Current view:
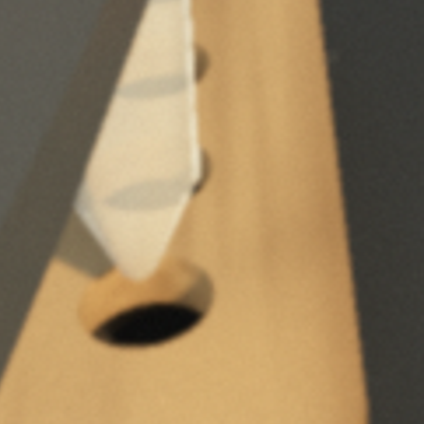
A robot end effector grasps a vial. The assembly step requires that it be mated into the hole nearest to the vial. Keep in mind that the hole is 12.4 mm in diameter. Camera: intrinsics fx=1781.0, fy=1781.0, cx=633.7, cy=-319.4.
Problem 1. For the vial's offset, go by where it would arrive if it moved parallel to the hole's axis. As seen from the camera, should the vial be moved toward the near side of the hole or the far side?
far

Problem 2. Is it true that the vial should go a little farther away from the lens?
Yes
